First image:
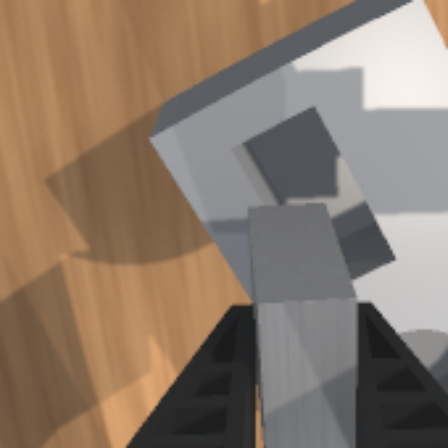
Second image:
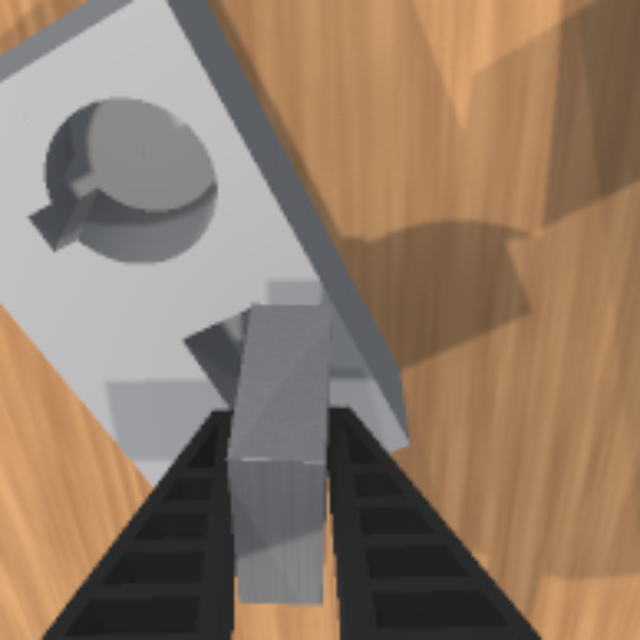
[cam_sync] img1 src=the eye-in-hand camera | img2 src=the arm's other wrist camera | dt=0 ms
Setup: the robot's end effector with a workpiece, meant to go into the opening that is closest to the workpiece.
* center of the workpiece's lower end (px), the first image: [288, 285]
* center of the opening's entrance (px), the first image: [316, 205]
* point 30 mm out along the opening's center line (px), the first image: [325, 260]
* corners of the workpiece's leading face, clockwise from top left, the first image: [247, 206], [324, 202], [326, 358], [255, 363]
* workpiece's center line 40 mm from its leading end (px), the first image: [306, 379]
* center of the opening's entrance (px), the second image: [264, 389]
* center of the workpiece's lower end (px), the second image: [292, 378]
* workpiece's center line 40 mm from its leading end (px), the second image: [280, 511]
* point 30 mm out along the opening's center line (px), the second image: [259, 473]
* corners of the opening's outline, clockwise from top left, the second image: [181, 339], [260, 303], [340, 434], [267, 462]
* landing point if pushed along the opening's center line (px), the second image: [293, 342]
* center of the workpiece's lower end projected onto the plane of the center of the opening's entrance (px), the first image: [286, 259]
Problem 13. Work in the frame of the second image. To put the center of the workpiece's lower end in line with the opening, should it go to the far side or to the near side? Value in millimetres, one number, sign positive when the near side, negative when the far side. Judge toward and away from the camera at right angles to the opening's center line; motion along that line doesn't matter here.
-13
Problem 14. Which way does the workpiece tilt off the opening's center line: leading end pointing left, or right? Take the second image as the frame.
right
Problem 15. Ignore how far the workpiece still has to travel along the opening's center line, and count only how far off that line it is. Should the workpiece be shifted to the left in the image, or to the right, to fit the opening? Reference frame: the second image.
It should be shifted to the left.
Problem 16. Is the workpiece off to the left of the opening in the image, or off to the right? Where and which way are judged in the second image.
It's off to the right.
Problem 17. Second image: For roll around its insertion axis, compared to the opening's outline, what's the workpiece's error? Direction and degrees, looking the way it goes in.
Clockwise 26°
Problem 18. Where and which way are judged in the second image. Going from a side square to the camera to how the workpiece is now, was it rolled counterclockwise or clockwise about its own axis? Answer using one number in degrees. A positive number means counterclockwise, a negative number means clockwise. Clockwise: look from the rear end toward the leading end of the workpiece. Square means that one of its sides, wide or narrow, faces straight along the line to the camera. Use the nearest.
5
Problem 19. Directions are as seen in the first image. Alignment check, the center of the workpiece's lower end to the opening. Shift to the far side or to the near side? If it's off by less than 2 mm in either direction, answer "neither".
near side
